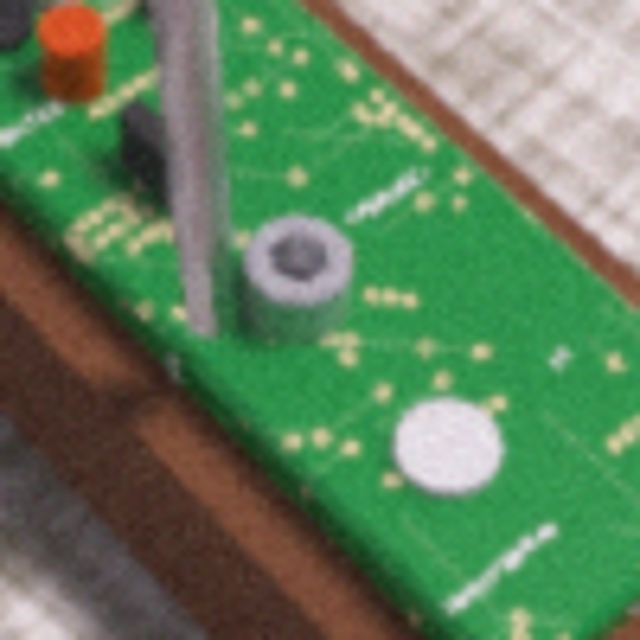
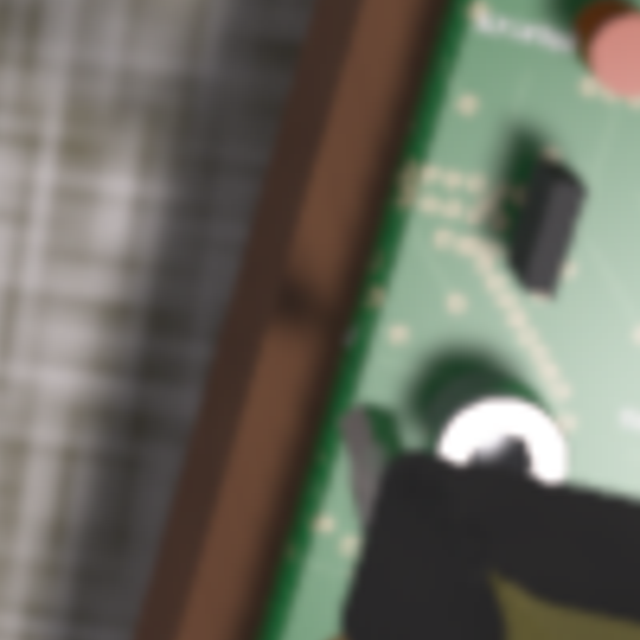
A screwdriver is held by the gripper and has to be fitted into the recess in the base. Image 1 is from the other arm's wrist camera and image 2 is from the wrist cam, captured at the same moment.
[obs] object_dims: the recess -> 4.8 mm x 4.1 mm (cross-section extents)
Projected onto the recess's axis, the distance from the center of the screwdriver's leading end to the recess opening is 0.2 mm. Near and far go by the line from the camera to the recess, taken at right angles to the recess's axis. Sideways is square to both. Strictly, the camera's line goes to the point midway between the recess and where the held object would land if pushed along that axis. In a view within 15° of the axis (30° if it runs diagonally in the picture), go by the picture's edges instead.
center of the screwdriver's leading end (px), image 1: (210, 317)
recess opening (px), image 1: (298, 256)
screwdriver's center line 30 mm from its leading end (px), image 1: (187, 60)
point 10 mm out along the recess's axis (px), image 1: (303, 175)
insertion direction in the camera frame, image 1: [0.00, 0.53, 0.85]
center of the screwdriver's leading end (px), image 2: (370, 428)
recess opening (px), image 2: (502, 459)
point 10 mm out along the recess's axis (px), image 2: (529, 514)
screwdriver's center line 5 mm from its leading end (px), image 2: (376, 451)
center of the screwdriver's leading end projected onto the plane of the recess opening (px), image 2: (369, 427)
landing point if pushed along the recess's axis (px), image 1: (210, 319)
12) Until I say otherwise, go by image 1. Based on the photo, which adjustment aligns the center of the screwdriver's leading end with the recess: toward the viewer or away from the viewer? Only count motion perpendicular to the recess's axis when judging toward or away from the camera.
away
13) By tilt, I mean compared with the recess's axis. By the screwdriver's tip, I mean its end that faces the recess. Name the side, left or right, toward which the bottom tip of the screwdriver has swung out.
right
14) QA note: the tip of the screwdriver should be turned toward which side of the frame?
Left
